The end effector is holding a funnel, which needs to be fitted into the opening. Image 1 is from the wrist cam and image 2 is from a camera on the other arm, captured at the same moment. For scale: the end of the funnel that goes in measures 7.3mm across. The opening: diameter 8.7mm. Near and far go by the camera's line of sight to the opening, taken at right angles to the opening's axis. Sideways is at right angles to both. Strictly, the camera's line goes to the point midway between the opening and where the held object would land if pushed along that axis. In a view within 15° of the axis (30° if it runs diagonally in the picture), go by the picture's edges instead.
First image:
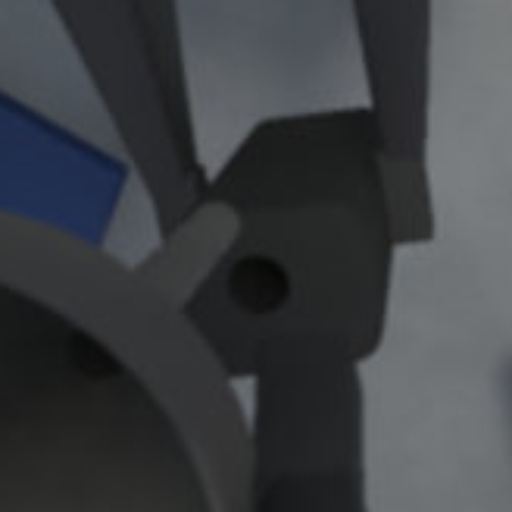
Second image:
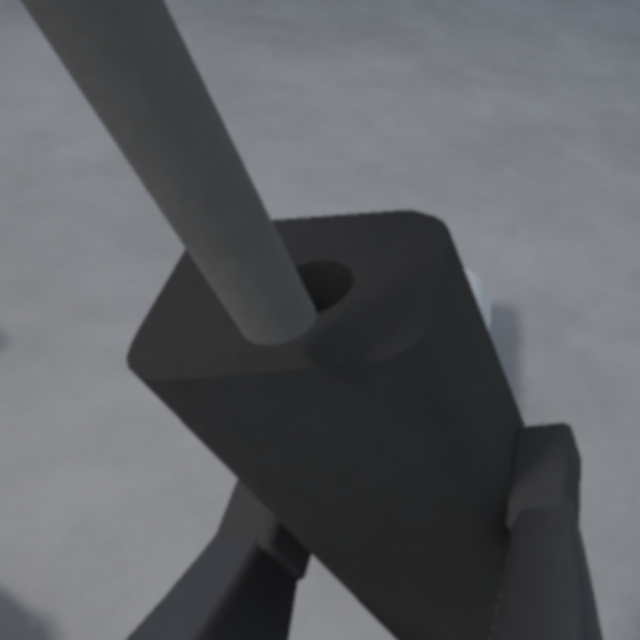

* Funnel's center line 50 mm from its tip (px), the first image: (87, 363)
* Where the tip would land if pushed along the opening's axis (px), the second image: (308, 362)
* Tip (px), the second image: (279, 320)
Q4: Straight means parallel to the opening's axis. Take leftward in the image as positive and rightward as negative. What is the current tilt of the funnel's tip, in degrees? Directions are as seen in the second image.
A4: 4°
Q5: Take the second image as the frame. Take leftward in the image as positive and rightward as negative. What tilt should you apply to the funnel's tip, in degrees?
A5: -4°
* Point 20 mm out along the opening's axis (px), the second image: (187, 93)
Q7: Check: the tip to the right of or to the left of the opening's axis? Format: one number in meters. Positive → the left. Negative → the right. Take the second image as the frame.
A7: 0.0036
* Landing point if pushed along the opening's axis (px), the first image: (224, 213)
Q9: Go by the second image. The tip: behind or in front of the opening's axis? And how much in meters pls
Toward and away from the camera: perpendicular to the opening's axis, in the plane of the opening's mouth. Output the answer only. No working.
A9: In front, 0.0103 m
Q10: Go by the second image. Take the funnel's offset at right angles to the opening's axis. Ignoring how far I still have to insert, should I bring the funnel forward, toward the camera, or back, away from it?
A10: I should bring it back.
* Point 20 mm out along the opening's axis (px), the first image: (236, 333)
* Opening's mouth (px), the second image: (308, 288)
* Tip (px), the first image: (217, 223)
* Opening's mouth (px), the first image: (258, 285)
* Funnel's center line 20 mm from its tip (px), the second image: (147, 91)
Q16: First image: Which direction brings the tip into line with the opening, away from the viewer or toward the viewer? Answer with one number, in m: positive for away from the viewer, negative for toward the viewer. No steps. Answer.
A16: 0.0067
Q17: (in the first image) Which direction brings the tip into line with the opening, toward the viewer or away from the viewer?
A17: Away
